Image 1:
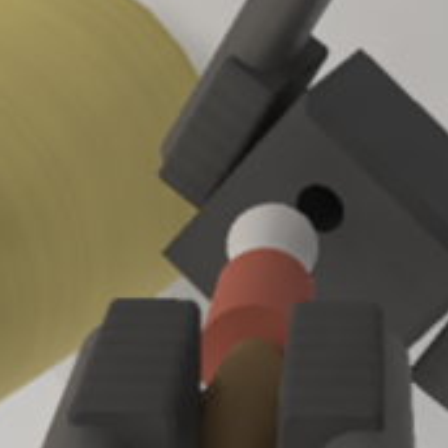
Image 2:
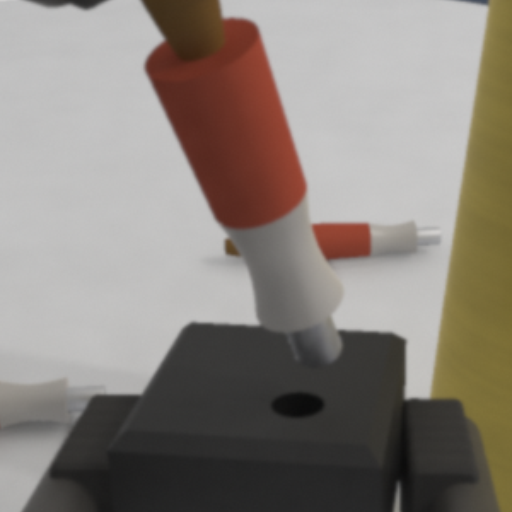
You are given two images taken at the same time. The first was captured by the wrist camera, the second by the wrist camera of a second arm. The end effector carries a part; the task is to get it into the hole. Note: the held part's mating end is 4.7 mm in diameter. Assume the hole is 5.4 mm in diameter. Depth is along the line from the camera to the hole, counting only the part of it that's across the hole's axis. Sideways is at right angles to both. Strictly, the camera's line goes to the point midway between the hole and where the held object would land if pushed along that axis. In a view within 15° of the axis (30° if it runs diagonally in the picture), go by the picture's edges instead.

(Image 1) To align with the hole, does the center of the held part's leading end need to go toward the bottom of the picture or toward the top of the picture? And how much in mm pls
1.9 mm down
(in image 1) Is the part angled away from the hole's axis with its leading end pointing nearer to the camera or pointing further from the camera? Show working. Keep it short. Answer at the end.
Leading end at (276, 223)
30 mm back along its center line: (258, 341)
If it were straight, that would be at (134, 354)
The difference has a component of 83.5 px nearer to the camera
At about 9.26 px/mm, that's 83.5 / 9.26 = 9.0 mm
Its back end leans asin(9.0 / 30) = 17° that way, so its leading end points further from the camera
Answer: Further
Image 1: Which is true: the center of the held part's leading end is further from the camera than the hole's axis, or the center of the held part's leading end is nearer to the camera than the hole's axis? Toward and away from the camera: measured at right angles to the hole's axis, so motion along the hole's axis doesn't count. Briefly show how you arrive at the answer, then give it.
Image 1: leading end at (276, 223), hole at (320, 208)
Image 2: leading end at (319, 352), hole at (297, 404)
Let g be the gap along the axis, d the offset away from image 1's camera, and s the offset downward in image 1
s ≈ -1.9 mm
In image 1 it looks 4.2 mm out along the axis: 0.53 g + 0.85 d + 0.01 s = 4.2
In image 2 it looks 5.1 mm out along the axis: 0.88 g + 0.47 d + 0.11 s = 5.1
Solving: g = 5.1 mm, d = 1.8 mm
Answer: Further
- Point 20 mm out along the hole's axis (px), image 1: (237, 287)
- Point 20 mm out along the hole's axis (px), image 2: (292, 214)
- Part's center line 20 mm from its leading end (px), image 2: (255, 188)
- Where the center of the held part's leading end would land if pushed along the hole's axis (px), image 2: (320, 397)
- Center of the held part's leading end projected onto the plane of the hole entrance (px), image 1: (296, 205)
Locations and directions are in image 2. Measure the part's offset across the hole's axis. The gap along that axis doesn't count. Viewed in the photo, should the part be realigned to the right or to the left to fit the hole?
Left
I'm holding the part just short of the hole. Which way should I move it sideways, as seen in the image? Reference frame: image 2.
Left.
